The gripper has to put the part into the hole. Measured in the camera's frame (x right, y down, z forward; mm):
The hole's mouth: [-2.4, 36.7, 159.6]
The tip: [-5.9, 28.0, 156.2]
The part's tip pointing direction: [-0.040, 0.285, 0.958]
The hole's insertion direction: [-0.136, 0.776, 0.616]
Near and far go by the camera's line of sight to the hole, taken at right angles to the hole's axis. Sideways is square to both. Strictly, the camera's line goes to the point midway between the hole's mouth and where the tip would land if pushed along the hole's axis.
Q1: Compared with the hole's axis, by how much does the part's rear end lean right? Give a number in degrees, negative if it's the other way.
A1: -0.1

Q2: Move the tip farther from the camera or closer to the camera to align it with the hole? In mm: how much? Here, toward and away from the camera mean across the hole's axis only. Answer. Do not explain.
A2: Closer, 2 mm

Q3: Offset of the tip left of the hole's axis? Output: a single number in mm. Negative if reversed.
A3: +5

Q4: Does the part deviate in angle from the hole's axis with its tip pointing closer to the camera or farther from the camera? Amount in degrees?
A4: Farther, 35.2 degrees
